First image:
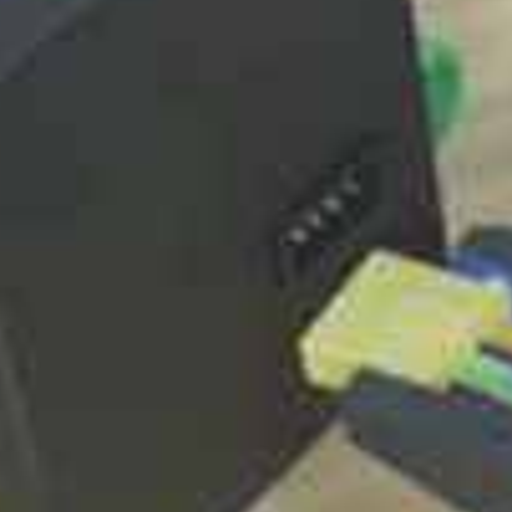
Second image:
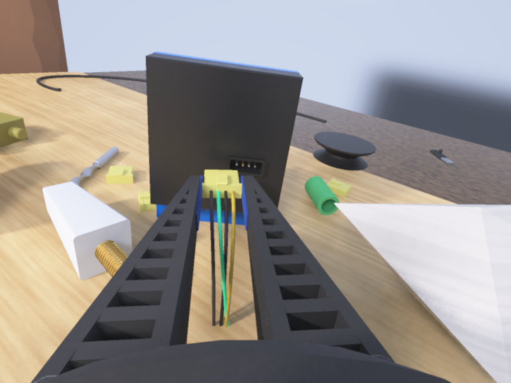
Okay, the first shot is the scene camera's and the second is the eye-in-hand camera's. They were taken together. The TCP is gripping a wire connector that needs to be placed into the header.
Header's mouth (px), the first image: [337, 216]
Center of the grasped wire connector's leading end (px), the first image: [341, 314]
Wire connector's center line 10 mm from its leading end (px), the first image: [423, 340]
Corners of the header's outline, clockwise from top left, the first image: [288, 235], [378, 152], [385, 197], [297, 280]
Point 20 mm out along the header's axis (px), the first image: [490, 274]
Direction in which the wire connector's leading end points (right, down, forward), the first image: [-0.87, -0.28, 0.40]
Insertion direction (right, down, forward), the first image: [-0.83, -0.33, 0.45]
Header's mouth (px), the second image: [245, 167]
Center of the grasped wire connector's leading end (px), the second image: [221, 175]
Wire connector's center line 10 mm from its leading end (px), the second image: [221, 185]
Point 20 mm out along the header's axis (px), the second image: [246, 186]
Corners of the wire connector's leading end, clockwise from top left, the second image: [204, 169], [237, 170], [237, 180], [204, 180]
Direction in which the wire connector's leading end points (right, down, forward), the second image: [-0.12, -0.49, 0.86]
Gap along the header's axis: 8.9 mm
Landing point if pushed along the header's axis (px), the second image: [222, 167]
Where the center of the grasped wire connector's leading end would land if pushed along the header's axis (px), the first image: [274, 287]
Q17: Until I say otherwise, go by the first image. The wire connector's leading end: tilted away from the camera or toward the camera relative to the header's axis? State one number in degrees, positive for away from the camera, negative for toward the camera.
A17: -3
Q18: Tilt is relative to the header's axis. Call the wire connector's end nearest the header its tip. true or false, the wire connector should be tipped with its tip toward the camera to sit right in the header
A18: false
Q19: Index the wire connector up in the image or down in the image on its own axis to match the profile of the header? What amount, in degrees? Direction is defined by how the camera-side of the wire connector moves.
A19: 3° up
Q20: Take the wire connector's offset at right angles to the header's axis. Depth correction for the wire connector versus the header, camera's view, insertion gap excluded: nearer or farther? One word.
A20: farther
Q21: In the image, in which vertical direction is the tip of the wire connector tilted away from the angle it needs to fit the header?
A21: Down
